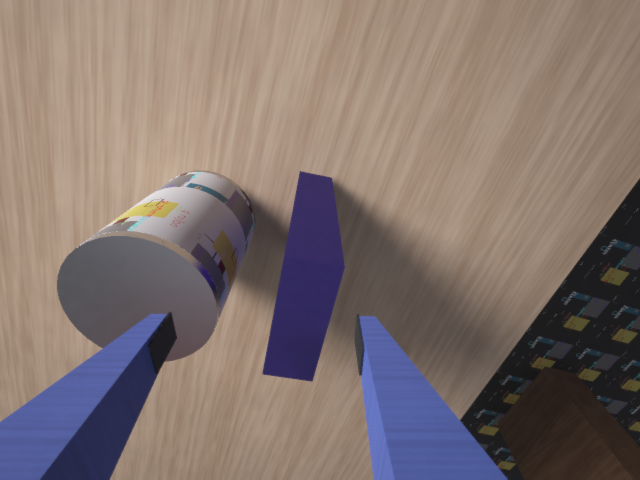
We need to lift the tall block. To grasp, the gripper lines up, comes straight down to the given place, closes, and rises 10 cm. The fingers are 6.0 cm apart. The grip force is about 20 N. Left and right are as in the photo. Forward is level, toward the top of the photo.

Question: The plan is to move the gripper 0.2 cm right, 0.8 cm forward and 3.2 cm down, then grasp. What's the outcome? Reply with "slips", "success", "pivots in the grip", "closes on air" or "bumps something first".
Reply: success
